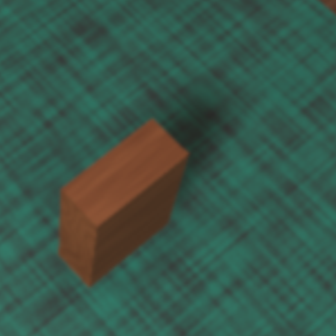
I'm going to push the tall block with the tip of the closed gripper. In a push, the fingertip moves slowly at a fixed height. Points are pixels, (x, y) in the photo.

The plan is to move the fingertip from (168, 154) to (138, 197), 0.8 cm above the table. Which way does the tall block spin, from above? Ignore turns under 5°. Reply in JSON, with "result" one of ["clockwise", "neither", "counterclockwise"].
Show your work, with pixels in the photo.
In the photo, it goes mostly down.
The center of mass is at (119, 207). Projected to the push's height, it's at (114, 233).
The push's line passes through the center of mass.
Pushing down, through the center of mass, slides it with almost no turn.
Answer: {"result": "neither"}
